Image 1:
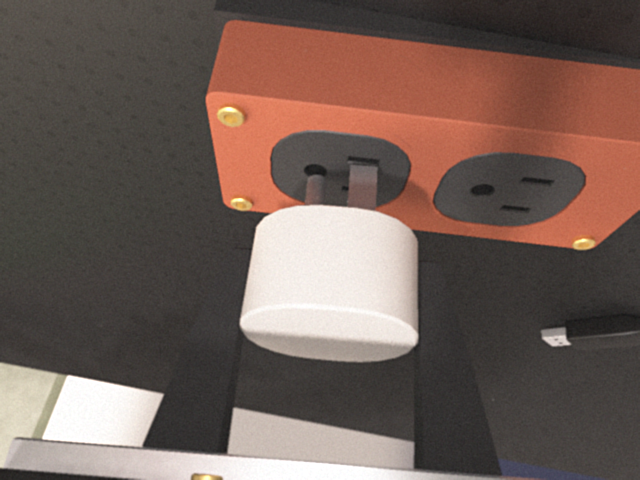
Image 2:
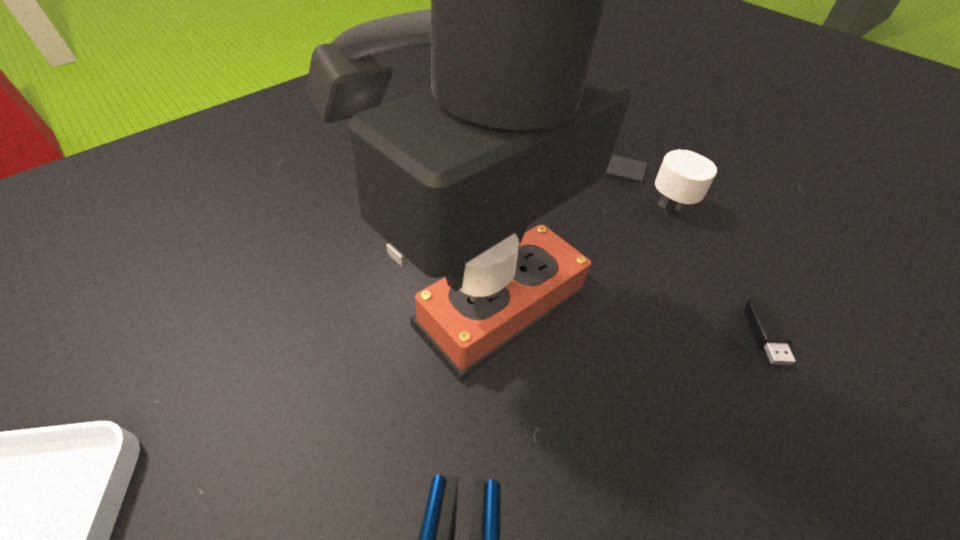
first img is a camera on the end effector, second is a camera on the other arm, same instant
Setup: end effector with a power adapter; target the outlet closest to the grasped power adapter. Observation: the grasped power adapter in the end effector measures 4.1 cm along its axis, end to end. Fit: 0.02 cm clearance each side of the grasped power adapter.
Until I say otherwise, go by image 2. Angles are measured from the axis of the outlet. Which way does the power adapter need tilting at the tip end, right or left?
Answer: Left

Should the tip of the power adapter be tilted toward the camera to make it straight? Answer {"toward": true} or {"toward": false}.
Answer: {"toward": false}

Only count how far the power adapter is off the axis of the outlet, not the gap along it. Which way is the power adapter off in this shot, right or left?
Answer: It's off to the right.

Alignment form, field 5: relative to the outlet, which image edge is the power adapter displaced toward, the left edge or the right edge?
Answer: Right edge

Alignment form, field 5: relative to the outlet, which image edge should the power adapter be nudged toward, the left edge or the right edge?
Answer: Left edge

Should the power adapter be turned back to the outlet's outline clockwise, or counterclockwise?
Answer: clockwise
